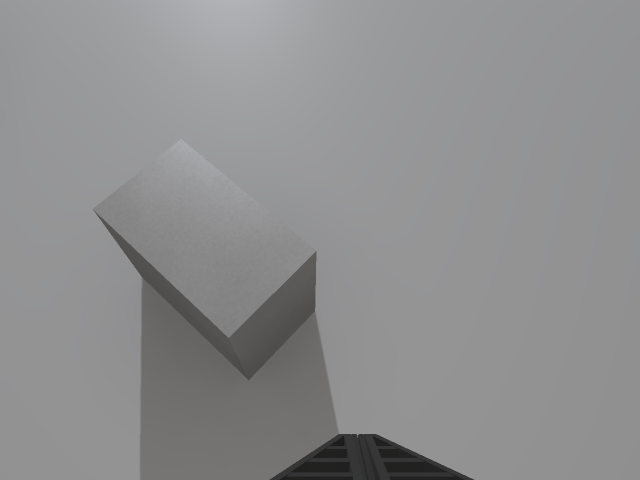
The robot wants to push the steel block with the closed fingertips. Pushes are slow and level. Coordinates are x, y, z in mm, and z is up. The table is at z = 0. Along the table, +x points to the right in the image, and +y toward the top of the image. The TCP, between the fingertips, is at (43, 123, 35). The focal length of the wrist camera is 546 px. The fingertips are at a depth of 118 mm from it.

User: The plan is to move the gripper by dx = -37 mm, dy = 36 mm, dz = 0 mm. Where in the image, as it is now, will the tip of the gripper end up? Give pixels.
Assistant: (203, 298)

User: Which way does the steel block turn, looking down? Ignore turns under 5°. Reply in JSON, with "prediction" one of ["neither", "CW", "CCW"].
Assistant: {"prediction": "CW"}

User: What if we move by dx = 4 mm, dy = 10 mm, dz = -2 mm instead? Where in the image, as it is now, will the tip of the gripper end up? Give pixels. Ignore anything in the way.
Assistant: (373, 412)

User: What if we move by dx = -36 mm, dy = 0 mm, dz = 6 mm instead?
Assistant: (183, 456)

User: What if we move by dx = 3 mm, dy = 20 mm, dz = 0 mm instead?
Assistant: (368, 364)
